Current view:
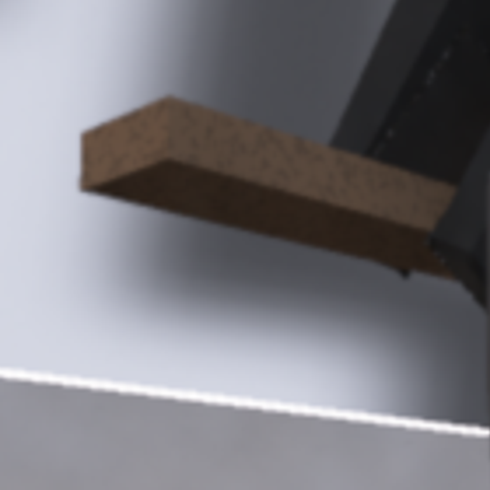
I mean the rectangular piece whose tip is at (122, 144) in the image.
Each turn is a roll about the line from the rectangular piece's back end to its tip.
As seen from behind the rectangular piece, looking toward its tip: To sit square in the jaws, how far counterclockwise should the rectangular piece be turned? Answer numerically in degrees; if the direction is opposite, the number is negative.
28

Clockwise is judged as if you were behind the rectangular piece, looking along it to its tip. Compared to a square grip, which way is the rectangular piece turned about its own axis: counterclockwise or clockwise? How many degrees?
clockwise, 28 degrees

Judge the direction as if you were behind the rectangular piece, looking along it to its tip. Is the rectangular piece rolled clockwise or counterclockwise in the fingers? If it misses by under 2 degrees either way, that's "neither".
clockwise

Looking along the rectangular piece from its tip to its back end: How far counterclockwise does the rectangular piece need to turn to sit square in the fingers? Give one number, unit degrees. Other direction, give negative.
-28

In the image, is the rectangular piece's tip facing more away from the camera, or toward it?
toward
